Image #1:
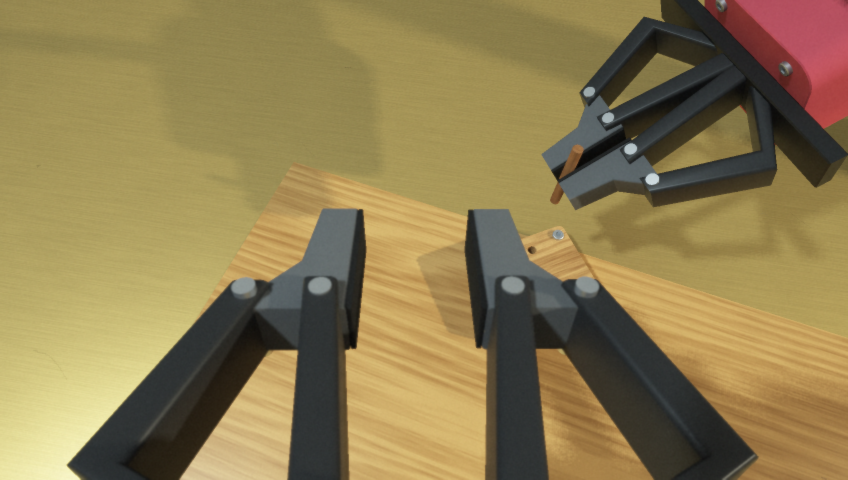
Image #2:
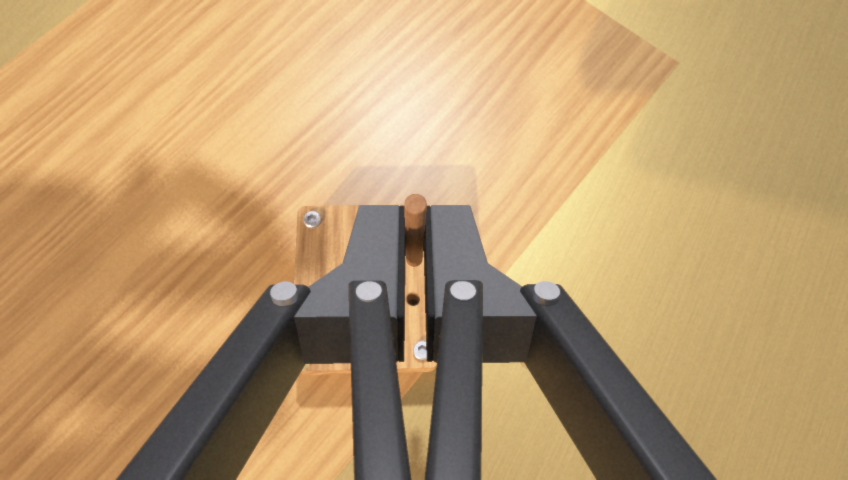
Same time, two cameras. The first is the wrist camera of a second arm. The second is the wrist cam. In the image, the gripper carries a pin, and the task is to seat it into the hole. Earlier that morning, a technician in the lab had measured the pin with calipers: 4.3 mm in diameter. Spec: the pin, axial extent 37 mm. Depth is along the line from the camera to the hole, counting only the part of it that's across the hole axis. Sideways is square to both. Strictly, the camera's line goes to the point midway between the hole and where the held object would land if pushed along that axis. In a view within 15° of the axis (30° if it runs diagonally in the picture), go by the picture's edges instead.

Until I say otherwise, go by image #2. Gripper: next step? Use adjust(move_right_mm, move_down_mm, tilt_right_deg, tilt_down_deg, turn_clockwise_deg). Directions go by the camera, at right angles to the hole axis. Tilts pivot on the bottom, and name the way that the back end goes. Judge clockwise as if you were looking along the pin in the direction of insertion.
adjust(0.1, 0.0, 0, 0, 0)
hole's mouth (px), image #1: (532, 249)
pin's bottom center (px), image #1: (554, 200)
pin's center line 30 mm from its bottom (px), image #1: (573, 159)
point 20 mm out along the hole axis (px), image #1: (540, 231)
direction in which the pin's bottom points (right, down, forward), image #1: [-0.02, 0.48, 0.88]
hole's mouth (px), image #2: (413, 298)
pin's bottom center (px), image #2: (414, 258)
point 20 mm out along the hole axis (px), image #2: (413, 284)
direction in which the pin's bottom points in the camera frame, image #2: [-0.02, 0.32, 0.95]
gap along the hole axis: 48.2 mm
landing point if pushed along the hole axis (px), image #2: (412, 299)
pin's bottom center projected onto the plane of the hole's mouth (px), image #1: (532, 249)
